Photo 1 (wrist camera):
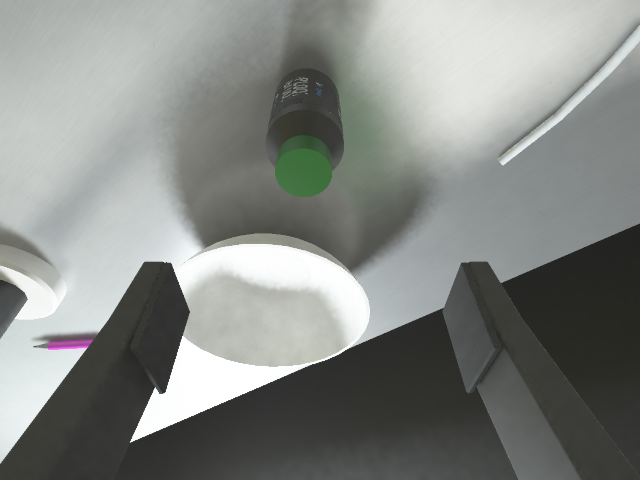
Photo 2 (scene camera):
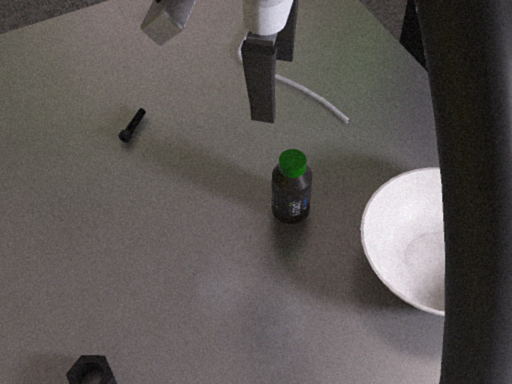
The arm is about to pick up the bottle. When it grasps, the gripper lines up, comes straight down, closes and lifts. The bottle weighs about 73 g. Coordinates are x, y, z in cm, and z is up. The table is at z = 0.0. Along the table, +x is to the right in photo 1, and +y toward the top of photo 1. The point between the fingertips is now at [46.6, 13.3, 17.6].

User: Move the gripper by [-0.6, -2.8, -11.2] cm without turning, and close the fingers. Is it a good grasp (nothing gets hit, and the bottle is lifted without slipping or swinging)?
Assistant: Yes.

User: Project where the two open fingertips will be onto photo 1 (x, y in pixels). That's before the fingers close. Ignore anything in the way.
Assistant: [238, 160] and [372, 161]

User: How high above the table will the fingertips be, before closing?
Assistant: 6.4 cm

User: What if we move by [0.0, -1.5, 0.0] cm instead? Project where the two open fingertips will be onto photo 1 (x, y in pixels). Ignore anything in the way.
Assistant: [194, 320] and [438, 320]
